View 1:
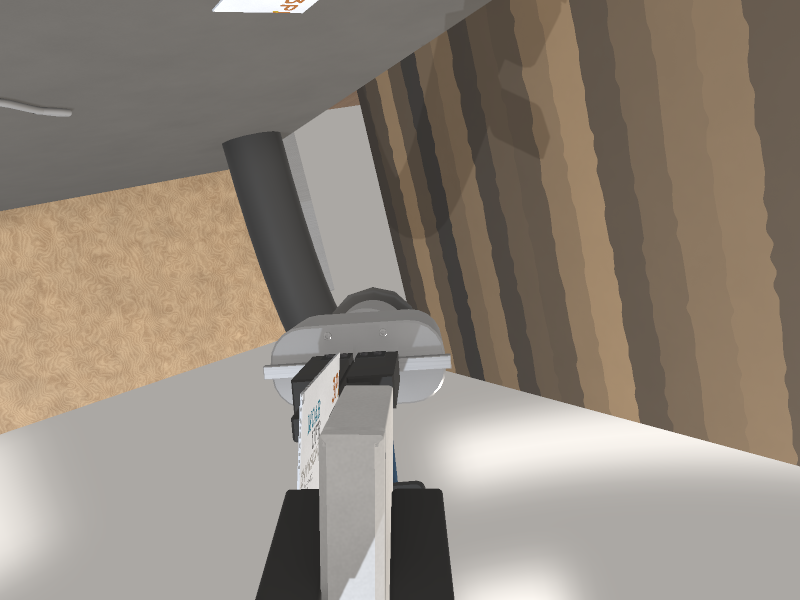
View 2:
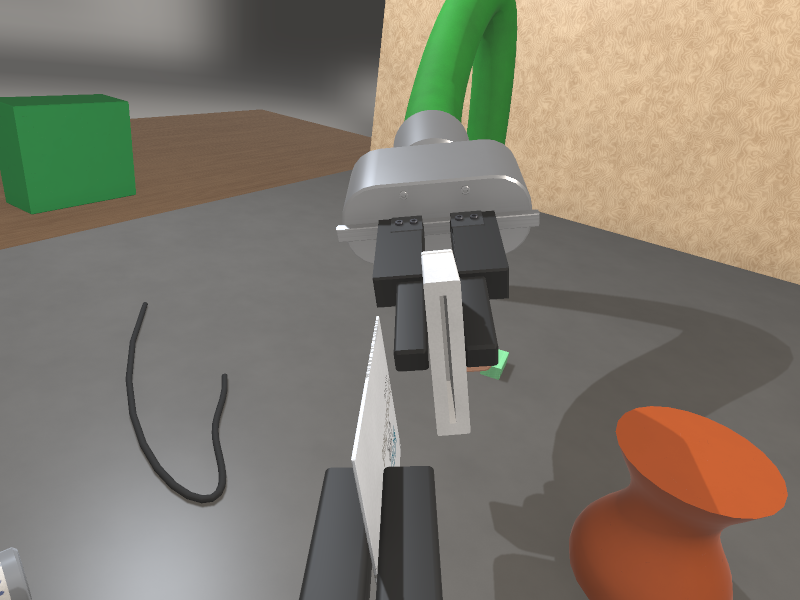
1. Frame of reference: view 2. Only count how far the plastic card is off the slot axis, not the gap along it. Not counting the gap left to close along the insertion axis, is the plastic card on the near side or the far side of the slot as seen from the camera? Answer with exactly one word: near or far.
far
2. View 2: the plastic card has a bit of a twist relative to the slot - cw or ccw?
ccw
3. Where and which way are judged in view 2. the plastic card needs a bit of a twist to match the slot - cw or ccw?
cw
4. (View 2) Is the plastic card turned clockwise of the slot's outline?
No.
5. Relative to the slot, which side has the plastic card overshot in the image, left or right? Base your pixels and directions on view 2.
Left
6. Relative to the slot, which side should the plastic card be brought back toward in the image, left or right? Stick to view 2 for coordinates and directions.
Right
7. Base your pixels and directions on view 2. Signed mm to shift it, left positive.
-22.7 mm
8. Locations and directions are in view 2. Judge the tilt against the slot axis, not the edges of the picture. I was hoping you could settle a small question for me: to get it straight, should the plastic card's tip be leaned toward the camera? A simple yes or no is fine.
Yes
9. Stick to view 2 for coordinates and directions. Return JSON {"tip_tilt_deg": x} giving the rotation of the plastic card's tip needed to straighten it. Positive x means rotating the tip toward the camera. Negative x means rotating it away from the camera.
{"tip_tilt_deg": 3}
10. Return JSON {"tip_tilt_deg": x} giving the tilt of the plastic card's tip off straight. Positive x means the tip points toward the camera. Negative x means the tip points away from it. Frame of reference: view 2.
{"tip_tilt_deg": -3}
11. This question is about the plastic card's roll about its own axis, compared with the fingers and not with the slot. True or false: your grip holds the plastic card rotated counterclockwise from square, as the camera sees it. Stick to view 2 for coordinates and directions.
True
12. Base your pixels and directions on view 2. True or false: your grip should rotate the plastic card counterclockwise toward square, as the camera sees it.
False
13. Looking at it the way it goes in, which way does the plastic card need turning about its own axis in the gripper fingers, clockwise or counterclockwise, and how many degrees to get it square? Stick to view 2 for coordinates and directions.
6° clockwise
